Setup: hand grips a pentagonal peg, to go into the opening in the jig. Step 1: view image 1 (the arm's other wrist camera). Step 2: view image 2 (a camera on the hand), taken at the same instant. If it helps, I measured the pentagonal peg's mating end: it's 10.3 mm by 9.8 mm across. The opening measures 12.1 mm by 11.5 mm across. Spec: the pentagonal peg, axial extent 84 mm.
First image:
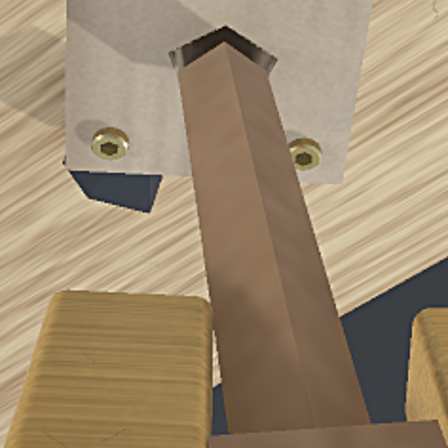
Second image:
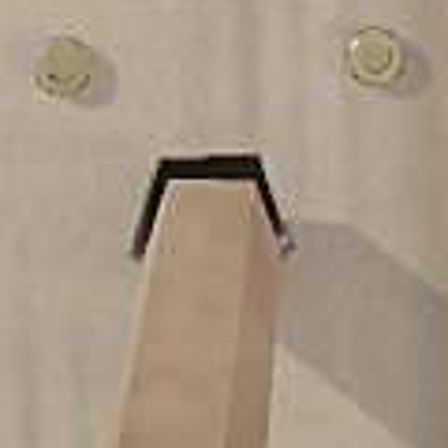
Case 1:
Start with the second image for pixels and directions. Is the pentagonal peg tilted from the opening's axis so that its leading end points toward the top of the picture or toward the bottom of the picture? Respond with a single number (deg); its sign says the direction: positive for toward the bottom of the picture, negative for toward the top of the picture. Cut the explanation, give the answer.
-16
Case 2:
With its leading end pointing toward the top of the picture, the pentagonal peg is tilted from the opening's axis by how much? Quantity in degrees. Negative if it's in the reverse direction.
16
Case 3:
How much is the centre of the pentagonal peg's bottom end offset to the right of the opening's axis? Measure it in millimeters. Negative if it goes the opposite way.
0.0
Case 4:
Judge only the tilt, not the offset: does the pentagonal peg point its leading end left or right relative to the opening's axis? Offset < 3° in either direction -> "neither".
Right
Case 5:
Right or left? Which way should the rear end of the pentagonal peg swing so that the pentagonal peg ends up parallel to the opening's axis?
Right
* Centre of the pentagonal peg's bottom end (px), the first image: [221, 84]
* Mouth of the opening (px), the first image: [222, 69]
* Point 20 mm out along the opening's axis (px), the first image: [214, 207]
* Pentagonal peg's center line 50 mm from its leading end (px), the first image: [292, 421]
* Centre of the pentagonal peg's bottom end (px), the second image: [213, 233]
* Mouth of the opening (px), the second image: [211, 226]
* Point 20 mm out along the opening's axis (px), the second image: [226, 290]
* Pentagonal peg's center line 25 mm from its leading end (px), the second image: [186, 419]
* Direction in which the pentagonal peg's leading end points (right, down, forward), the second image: [0.10, -0.28, 0.95]
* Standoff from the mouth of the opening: 2.6 mm
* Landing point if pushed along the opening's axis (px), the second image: [211, 225]
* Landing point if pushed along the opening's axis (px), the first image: [222, 69]
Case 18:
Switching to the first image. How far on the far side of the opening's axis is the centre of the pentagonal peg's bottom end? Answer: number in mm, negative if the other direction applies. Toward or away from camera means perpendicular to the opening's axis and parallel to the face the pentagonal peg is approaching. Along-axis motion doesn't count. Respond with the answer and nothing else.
0.0
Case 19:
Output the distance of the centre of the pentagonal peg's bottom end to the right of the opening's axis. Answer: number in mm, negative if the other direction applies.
0.0
